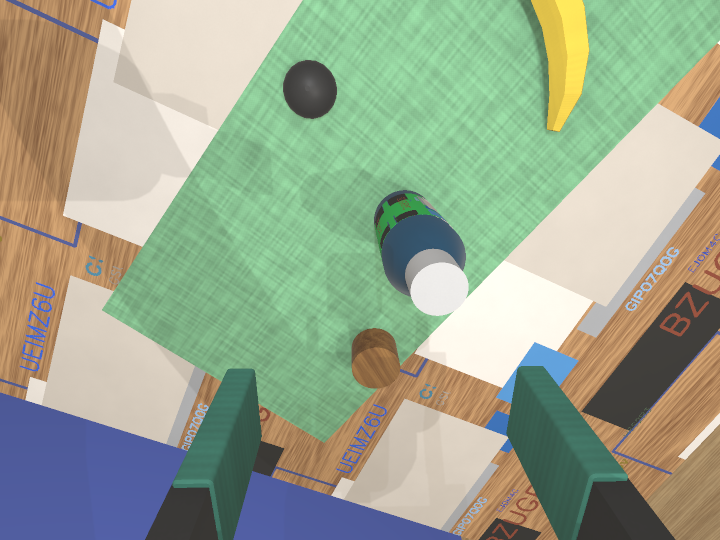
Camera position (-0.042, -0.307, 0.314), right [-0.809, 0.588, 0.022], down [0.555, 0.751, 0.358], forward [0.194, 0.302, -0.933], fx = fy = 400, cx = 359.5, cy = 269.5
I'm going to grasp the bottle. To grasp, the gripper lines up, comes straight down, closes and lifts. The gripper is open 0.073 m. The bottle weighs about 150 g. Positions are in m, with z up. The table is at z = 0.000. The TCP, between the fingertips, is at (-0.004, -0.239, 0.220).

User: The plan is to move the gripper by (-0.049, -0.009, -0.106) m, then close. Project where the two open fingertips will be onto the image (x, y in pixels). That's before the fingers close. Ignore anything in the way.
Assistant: (365, 203) and (508, 204)

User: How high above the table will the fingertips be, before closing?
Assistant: 0.114 m

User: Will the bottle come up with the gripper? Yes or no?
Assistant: No

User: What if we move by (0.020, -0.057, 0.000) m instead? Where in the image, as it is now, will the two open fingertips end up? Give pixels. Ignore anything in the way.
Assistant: (52, 296) and (339, 295)

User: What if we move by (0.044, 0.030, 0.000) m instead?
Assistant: (218, 528) and (437, 525)

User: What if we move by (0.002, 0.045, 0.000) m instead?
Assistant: (346, 498) and (569, 494)
